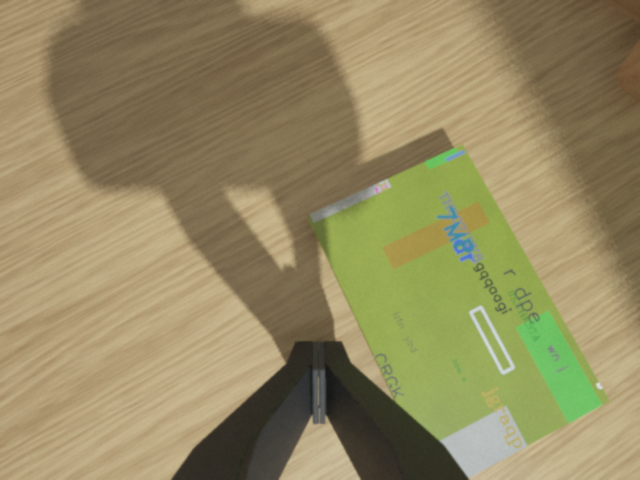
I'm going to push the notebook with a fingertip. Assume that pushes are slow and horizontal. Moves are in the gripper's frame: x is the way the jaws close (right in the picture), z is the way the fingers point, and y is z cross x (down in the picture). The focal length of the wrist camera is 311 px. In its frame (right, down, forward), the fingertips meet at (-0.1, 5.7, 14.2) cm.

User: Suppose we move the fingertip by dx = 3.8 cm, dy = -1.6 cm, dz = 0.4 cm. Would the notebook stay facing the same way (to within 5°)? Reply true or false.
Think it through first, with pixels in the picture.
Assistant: The push goes from (318, 364) to (400, 325).
In the picture, it goes mostly right.
The center of mass is at (447, 303).
The push's line passes through the center of mass.
Pushing right, through the center of mass, slides it with almost no turn.
Answer: true

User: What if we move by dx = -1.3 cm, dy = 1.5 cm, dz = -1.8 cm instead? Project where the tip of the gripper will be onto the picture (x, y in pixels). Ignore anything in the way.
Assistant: (286, 423)

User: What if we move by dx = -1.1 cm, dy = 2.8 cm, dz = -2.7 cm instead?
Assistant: (289, 470)

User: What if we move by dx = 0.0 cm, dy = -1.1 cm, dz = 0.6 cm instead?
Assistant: (318, 334)

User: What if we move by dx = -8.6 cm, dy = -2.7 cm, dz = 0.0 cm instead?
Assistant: (125, 307)
